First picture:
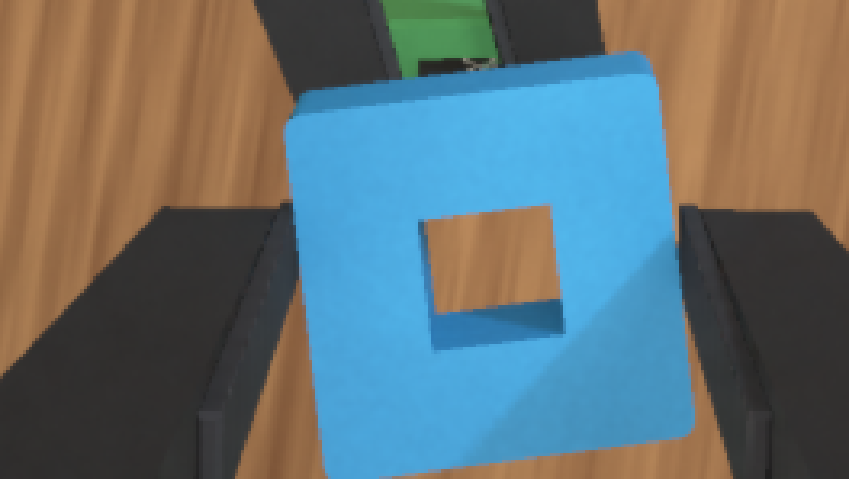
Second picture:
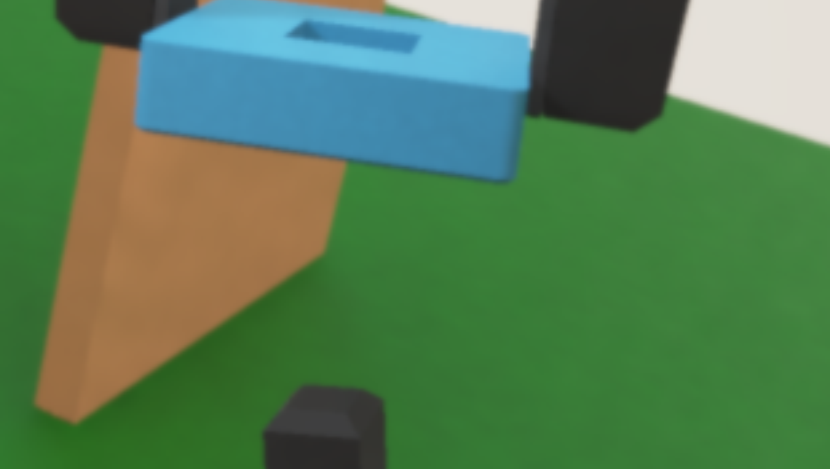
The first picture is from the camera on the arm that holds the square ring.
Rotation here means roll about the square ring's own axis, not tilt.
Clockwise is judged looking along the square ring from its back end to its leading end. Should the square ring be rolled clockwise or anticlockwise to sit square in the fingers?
Clockwise
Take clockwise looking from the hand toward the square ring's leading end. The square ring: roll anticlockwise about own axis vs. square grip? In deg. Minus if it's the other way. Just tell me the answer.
8
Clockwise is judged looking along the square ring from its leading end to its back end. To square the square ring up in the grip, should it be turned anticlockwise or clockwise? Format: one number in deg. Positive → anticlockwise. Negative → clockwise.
8
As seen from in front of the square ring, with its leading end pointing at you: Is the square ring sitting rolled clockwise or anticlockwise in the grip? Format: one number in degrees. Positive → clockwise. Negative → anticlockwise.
8
